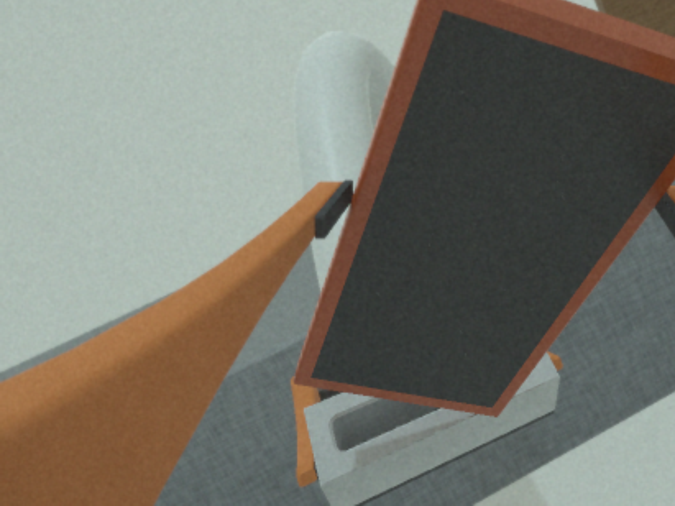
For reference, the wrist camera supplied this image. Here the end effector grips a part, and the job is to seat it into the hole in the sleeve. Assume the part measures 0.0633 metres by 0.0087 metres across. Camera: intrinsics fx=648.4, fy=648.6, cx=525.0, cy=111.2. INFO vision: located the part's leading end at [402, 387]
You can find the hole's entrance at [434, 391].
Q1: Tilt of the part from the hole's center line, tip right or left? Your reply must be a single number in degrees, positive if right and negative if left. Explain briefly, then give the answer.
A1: Tip at [402, 387]
50 mm back along its center line: [451, 293]
If it were straight, that would be at [382, 300]
The difference has a component of 69.5 px right
At about 4.01 px/mm, that's 69.5 / 4.01 = 17.3 mm
Its rear end leans asin(17.3 / 50) = 20° that way, so its tip points left
So: -20
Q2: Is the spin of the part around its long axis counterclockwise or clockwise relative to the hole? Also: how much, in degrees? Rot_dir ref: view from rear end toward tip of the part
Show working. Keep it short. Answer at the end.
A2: Across its tip, its midline runs from [295, 369] to [499, 404]
Matched to the hole, that would run from [294, 416] to [491, 363]
So it's rolled about 25° clockwise
So: clockwise, 25°
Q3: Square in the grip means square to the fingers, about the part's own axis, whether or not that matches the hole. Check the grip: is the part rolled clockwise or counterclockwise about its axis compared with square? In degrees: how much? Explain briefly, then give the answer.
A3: Across its tip, its midline runs from [295, 369] to [499, 404]
Square in the fingers, that would run from [296, 368] to [499, 405]
So it's rolled about 1° counterclockwise
So: counterclockwise, 1°
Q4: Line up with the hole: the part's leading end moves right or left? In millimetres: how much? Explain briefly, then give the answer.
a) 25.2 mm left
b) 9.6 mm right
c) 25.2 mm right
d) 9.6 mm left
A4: Tip at [402, 387], hole at [434, 391]
Gap along the axis ≈ 14.9 mm
Pushed straight in, it lands at [406, 408]
Its miss has a component of 30.7 px left
Scale that way ≈ 3.2 px/mm
Offset = 30.7 / 3.2 = 9.6 mm
So: b
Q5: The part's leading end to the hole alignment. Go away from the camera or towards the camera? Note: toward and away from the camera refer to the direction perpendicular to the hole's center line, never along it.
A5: away
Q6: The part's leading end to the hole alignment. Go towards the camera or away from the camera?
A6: away
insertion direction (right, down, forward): [-0.03, 0.73, 0.68]
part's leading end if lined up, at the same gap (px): [431, 370]
